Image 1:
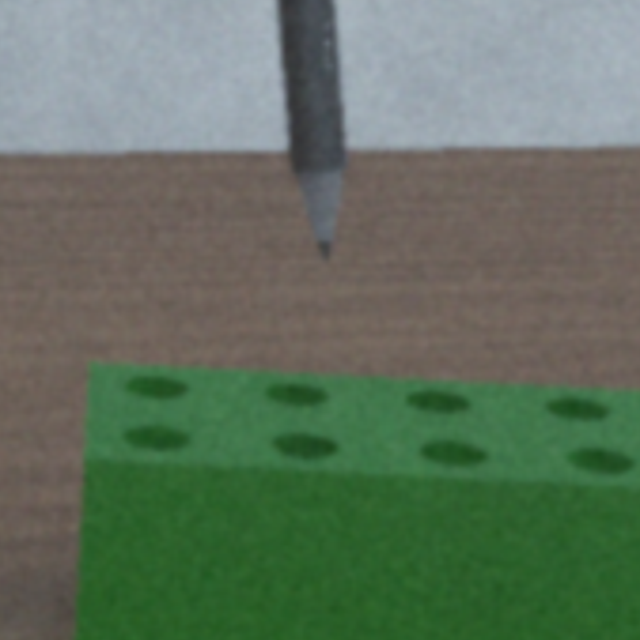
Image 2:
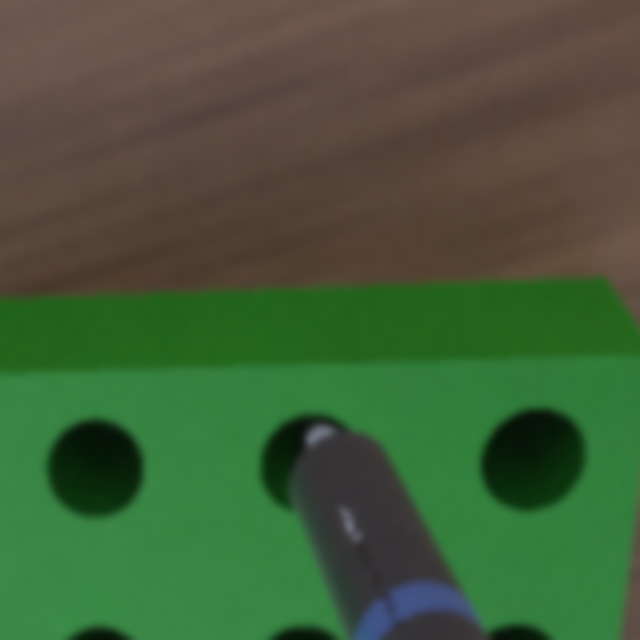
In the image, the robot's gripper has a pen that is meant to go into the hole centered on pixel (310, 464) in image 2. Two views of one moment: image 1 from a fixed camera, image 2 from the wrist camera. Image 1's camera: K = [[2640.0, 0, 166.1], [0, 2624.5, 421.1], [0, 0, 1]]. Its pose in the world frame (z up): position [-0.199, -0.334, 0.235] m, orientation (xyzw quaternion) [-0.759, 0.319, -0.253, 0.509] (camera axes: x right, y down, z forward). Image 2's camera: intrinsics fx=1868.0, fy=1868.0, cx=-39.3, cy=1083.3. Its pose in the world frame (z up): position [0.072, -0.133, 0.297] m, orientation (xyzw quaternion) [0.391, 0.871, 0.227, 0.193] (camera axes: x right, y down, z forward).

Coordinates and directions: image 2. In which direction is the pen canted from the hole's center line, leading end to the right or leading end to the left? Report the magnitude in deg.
Left, 9°
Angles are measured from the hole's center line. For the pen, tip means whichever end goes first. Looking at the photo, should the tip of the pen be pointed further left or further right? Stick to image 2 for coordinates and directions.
It should be pointed further right.
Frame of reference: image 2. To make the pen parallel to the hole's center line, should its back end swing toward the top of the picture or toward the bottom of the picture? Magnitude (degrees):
Up, 3°
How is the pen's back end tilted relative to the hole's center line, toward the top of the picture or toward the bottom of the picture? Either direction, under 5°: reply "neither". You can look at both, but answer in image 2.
neither
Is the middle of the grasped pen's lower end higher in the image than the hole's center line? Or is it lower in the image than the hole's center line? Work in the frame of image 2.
Higher
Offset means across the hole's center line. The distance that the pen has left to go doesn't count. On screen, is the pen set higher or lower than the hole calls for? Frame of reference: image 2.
higher
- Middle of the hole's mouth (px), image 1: x=305, y=445
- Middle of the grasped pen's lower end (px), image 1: x=326, y=261
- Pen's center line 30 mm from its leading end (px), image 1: x=310, y=65
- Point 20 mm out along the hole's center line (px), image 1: x=315, y=328
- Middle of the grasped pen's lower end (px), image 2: x=316, y=428
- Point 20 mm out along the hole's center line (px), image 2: x=309, y=518
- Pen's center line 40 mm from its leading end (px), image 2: x=396, y=599
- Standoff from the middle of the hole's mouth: 35.1 mm
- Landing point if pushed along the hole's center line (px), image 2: x=317, y=344
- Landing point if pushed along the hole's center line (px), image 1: x=308, y=475
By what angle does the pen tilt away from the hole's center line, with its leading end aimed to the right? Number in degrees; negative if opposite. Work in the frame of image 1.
9
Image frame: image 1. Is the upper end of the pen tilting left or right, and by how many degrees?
Left, 9 degrees
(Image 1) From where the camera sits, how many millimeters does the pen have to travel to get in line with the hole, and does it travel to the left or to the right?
0.9 mm, to the left
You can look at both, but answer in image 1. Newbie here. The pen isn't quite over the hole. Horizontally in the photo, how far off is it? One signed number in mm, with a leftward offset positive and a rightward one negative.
-0.9 mm
